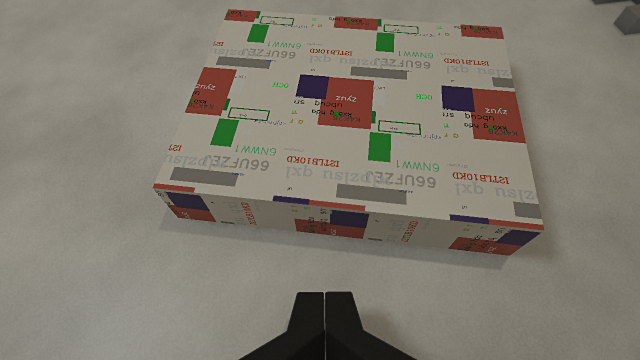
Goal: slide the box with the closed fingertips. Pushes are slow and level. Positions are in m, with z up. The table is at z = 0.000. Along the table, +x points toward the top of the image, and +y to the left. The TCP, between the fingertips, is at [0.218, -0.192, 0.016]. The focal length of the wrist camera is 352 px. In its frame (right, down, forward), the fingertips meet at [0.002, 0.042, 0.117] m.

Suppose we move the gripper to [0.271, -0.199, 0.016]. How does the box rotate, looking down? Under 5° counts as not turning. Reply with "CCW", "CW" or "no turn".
no turn

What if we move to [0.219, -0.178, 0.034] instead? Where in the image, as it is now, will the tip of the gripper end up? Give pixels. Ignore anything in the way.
[275, 293]

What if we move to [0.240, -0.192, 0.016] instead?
[324, 245]
